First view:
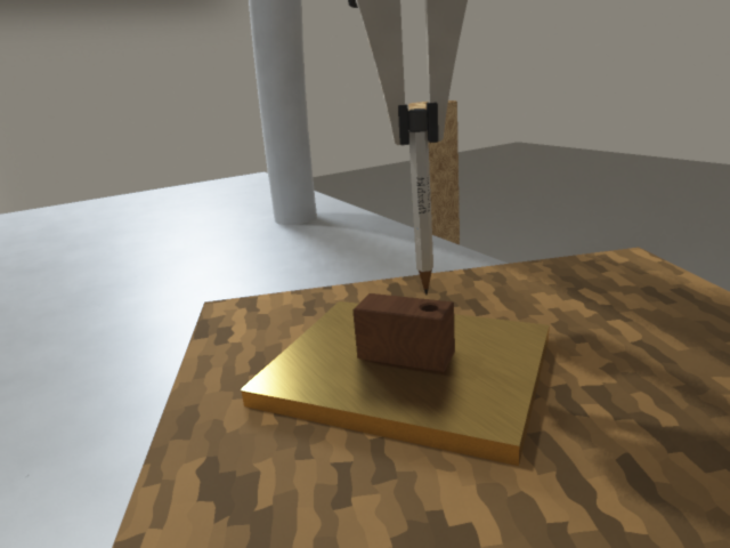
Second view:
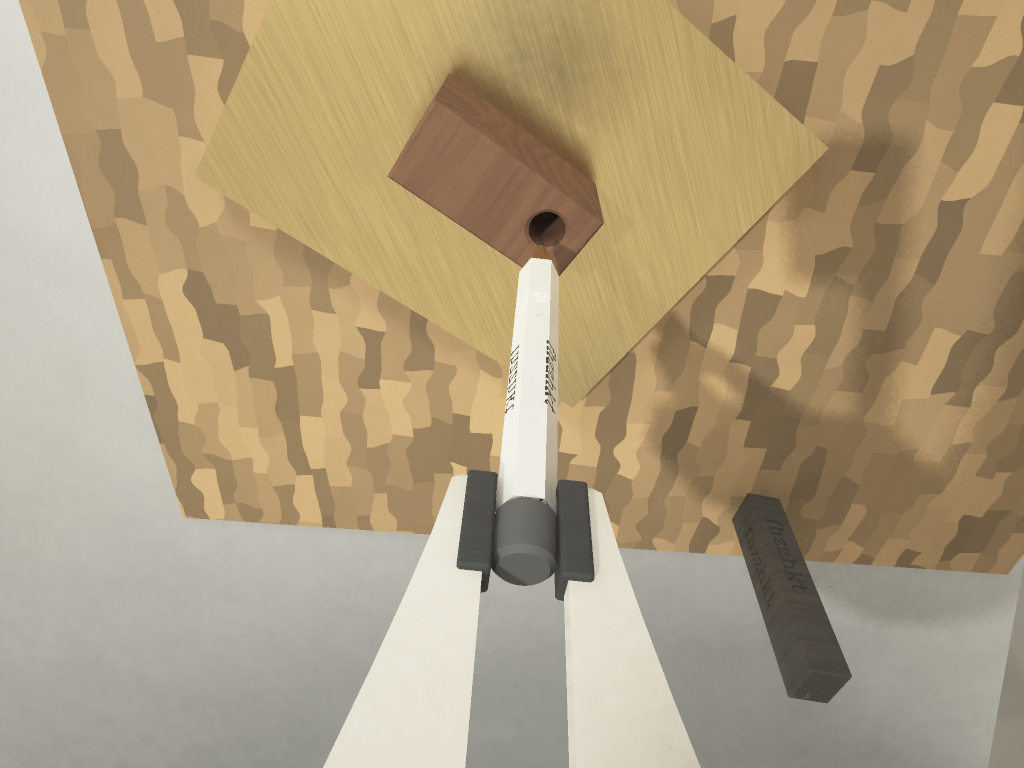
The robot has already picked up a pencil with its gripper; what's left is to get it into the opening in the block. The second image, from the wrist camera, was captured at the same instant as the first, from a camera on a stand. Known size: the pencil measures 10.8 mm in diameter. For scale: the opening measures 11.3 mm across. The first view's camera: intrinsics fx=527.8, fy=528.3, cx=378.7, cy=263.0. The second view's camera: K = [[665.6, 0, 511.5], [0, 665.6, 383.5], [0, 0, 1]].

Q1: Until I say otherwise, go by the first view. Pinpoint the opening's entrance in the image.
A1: (429, 307)
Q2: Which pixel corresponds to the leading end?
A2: (426, 294)
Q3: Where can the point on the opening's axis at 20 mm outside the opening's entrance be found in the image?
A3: (428, 277)
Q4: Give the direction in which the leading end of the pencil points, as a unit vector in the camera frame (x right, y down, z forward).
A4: [0.08, 0.91, 0.41]
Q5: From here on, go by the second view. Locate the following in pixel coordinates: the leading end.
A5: (540, 242)
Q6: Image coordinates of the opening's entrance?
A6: (547, 231)
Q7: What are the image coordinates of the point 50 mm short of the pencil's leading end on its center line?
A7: (535, 342)
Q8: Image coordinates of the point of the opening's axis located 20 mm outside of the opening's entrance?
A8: (547, 259)
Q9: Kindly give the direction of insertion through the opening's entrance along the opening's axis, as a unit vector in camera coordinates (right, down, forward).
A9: [0.03, -0.58, 0.81]
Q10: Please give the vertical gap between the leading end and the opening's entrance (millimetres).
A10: 9 mm
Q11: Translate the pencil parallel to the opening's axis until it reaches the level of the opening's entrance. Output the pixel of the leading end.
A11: (540, 230)
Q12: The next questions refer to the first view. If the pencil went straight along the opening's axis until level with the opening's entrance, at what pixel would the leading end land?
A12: (426, 307)
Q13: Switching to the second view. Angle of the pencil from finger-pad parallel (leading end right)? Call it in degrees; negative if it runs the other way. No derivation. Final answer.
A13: 1
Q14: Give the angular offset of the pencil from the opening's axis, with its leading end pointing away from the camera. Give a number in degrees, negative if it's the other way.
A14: -4
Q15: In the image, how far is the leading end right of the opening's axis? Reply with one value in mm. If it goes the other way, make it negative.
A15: -2
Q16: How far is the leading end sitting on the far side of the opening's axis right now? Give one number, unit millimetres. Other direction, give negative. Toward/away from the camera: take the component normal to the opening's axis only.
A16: 0
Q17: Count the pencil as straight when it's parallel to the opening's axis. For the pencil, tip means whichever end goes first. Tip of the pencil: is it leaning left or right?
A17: Right.
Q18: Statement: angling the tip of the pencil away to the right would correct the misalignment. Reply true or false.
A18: false
